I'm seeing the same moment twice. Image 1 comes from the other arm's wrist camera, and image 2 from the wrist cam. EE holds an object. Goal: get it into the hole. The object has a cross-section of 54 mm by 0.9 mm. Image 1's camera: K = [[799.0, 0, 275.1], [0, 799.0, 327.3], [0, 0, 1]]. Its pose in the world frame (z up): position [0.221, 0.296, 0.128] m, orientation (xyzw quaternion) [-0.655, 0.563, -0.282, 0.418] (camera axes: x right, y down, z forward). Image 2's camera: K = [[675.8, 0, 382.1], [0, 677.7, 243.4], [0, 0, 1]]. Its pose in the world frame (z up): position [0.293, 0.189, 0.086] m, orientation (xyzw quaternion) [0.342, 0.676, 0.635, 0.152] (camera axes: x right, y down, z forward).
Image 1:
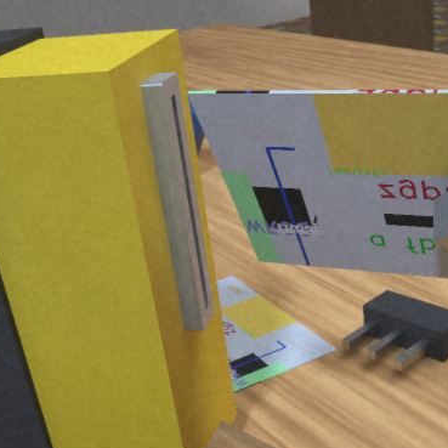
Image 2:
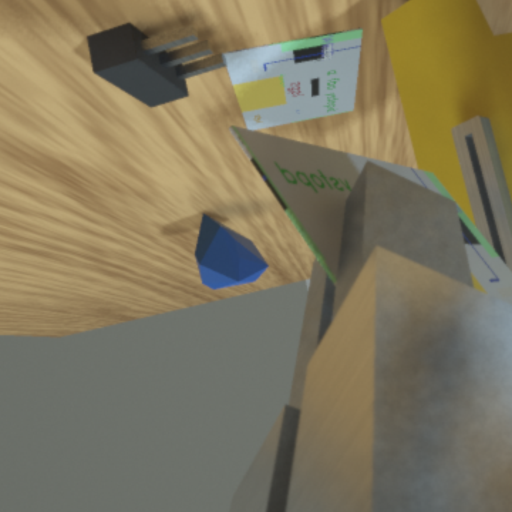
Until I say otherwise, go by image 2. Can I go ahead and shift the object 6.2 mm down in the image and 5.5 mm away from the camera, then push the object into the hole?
No. That move goes the wrong way. Tilt the object's rear end 2° down in the image and 11° away from the camera, pivoting on its tip. Roll it 24° clockwise, as seen from its rear end. Move the object 6.2 mm up in the image and 5.5 mm away from the camera. Then push it straight in.
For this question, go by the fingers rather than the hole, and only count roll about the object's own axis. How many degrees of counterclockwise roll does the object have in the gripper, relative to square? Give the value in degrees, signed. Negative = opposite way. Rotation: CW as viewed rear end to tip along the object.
-12
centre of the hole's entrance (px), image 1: (191, 209)
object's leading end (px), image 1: (227, 185)
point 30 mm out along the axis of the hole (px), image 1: (310, 206)
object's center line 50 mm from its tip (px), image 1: (437, 195)
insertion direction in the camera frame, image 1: [-0.97, -0.02, 0.23]
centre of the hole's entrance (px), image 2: (491, 222)
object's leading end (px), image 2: (487, 244)
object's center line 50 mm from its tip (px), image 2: (404, 242)
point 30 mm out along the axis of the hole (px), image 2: (430, 224)
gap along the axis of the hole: 11.2 mm
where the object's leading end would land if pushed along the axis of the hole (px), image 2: (508, 242)
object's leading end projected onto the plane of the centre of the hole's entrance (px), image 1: (181, 186)
